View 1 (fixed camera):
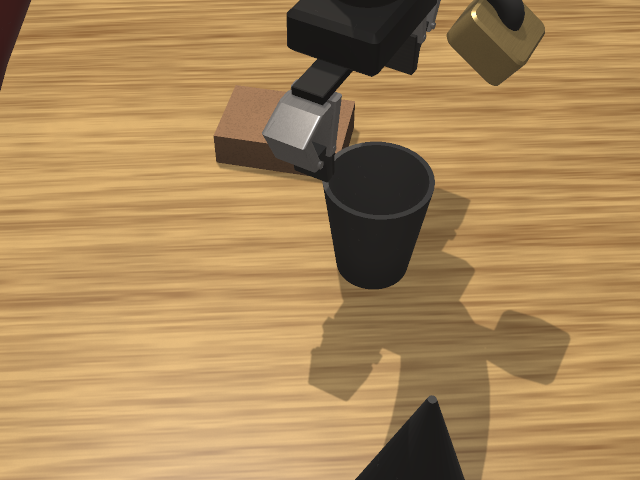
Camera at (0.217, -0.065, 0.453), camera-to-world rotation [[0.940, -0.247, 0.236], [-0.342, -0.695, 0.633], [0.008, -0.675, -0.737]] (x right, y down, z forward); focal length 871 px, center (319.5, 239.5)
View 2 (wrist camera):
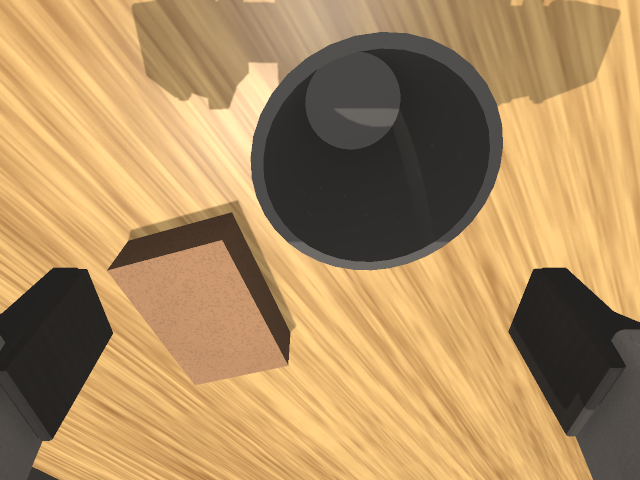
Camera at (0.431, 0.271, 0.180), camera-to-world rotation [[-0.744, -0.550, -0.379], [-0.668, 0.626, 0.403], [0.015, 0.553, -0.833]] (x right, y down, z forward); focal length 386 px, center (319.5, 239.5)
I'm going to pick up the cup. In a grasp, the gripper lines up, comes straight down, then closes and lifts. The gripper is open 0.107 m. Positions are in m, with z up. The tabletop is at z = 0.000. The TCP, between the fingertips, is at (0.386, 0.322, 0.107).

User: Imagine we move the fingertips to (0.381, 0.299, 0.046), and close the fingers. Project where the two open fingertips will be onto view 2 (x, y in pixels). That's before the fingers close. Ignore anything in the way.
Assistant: (218, 160) and (508, 161)

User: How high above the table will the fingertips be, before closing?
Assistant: 0.046 m

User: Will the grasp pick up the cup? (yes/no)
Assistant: yes

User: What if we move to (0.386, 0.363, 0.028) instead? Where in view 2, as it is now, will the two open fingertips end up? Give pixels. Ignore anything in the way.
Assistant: (140, 234) and (369, 235)
